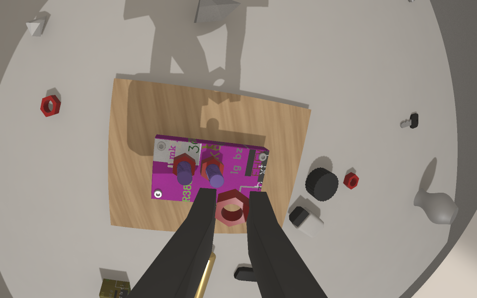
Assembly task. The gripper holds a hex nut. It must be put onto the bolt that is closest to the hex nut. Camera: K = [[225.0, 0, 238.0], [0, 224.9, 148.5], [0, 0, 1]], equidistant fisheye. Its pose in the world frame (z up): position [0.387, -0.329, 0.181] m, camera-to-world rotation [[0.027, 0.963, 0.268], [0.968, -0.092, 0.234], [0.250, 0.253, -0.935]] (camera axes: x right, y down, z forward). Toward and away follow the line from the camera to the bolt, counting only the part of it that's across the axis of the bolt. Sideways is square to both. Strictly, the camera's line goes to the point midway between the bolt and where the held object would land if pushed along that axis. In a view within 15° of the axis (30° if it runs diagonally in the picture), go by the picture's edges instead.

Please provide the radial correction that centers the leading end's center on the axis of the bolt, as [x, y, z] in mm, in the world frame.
[0.6, -2.7, 0.0]
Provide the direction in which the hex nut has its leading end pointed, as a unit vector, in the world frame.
[-0.08, 0.24, -0.97]
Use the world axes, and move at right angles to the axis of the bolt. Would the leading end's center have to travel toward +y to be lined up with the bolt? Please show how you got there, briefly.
Move to the right ≈ -2.7 mm, along [-0.32, 0.95, 0.00]
Move away from the viewer ≈ -0.3 mm, along [0.95, 0.32, 0.00]
y: -2.7 × 0.95 + -0.3 × 0.32 = -2.7 mm
Answer: no
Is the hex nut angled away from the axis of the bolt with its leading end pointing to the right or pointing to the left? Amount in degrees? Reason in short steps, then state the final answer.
Leading end at x=232, y=203
10 mm back along its center line: x=231, y=214
If it were straight, that would be at x=236, y=212
The difference has a component of 5.3 px to the left
At about 2.06 px/mm, that's 5.3 / 2.06 = 2.6 mm
Its rear end leans asin(2.6 / 10) = 15° that way, so its leading end points to the right
Answer: 15° right
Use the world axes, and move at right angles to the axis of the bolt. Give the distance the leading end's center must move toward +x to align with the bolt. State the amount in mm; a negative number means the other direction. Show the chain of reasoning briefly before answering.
Move to the right ≈ -2.7 mm, along [-0.32, 0.95, 0.00]
Move away from the viewer ≈ -0.3 mm, along [0.95, 0.32, 0.00]
x: -2.7 × -0.32 + -0.3 × 0.95 = 0.6 mm
Answer: 0.6
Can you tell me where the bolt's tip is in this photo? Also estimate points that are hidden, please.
x=217, y=181
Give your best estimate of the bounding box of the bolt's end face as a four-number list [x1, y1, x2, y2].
[209, 174, 224, 188]
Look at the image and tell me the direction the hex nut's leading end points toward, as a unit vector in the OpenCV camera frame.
[-0.01, -0.35, 0.94]
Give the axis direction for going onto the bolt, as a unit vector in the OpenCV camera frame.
[-0.25, -0.25, 0.93]
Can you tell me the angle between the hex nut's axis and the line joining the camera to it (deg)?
34
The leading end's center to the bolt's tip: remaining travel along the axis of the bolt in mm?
32.1 mm
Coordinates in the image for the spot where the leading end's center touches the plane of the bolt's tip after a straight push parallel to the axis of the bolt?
x=221, y=180
